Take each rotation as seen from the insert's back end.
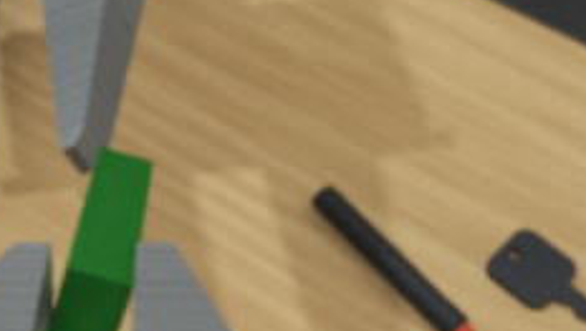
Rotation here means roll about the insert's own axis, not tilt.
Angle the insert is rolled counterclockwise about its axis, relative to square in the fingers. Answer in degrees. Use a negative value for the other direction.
-17
